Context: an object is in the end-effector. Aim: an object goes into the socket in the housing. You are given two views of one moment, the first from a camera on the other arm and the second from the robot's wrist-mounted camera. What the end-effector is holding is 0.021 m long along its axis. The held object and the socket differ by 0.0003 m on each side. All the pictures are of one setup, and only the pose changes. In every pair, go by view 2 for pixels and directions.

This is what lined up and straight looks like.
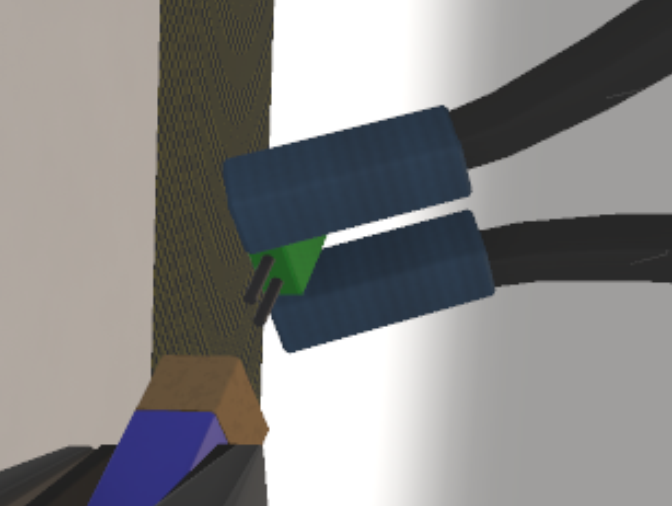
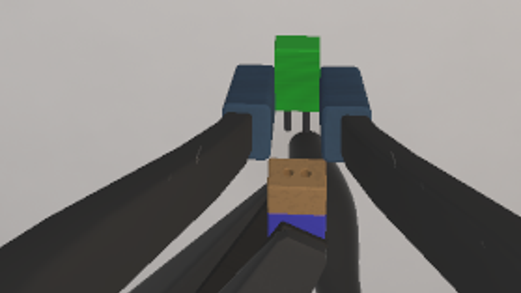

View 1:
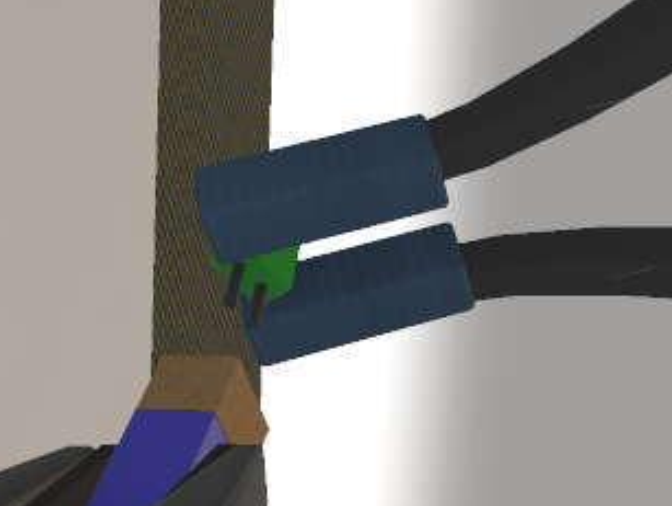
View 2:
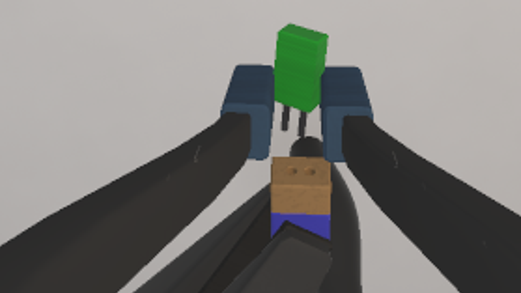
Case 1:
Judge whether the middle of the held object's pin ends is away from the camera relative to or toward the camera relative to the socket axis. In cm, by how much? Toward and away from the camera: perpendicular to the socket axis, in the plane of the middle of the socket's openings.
0.0 cm
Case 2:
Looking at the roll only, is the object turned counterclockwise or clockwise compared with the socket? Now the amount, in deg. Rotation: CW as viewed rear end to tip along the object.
clockwise, 26°
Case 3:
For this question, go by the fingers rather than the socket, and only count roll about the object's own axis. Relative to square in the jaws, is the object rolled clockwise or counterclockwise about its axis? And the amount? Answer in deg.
clockwise, 26°
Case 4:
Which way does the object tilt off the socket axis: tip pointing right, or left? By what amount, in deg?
left, 5°
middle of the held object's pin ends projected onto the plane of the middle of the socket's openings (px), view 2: (292, 169)

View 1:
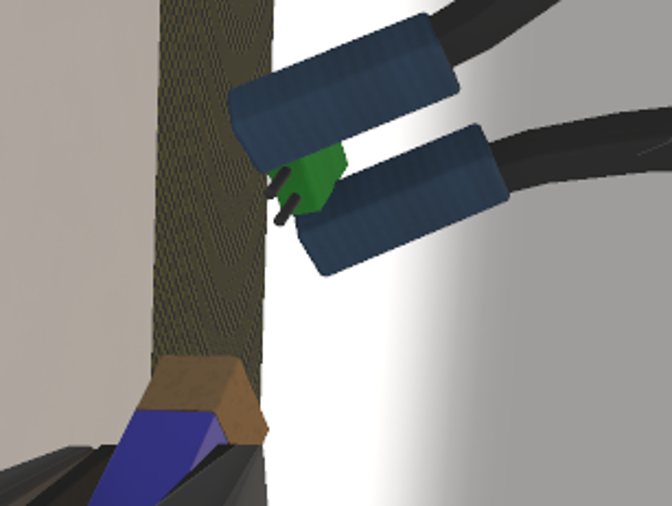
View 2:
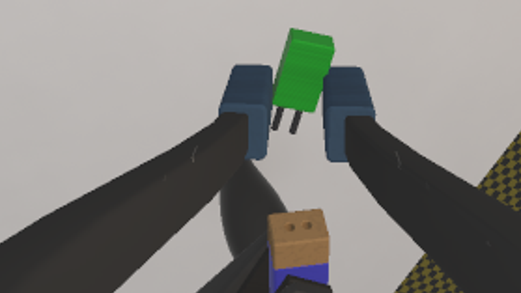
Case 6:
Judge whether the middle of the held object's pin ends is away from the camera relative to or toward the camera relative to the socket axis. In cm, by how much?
away, 0.1 cm
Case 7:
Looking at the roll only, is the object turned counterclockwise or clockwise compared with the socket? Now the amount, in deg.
clockwise, 8°
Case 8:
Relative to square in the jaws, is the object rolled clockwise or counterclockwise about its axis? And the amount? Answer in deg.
counterclockwise, 4°
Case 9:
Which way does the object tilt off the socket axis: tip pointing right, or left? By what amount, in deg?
left, 15°
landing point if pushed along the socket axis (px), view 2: (284, 221)

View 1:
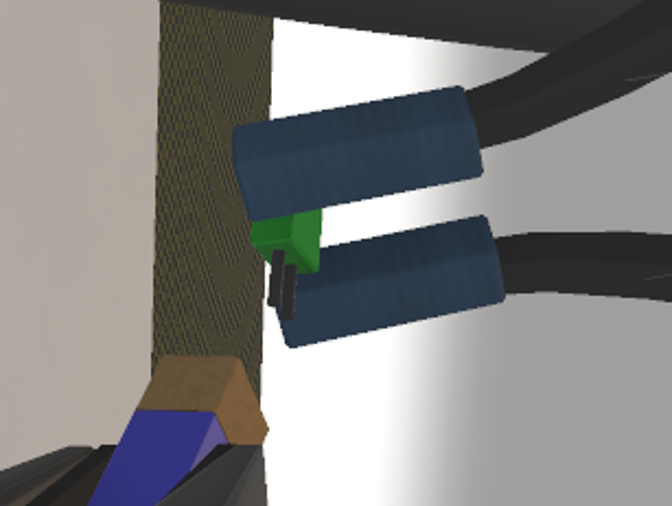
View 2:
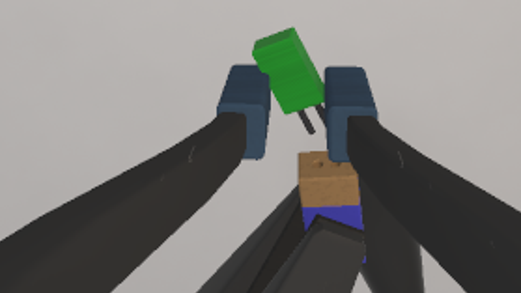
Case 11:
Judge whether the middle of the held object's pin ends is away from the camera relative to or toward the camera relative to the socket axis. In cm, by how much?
toward, 0.3 cm
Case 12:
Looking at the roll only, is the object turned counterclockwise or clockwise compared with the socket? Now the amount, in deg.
clockwise, 3°
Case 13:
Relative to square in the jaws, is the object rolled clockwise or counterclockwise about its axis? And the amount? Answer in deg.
clockwise, 5°
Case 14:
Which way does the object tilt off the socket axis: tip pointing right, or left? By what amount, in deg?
right, 19°
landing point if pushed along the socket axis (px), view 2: (326, 174)

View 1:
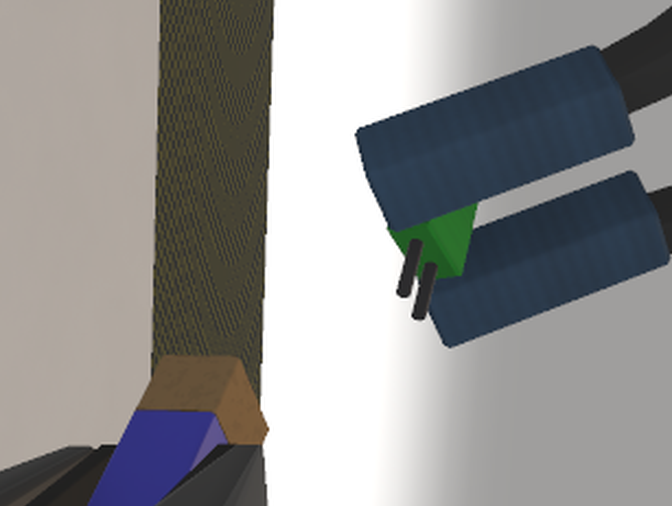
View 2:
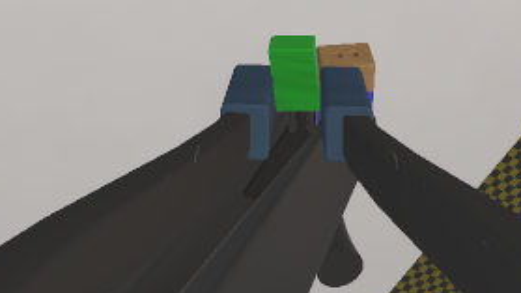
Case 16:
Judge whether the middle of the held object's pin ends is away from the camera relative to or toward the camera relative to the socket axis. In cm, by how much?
toward, 2.4 cm
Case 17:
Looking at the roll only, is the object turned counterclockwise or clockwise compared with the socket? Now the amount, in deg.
clockwise, 11°
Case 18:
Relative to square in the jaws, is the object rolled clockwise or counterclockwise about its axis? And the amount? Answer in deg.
clockwise, 4°
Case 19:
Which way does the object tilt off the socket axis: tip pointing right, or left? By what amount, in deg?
right, 6°
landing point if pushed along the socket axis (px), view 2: (302, 132)
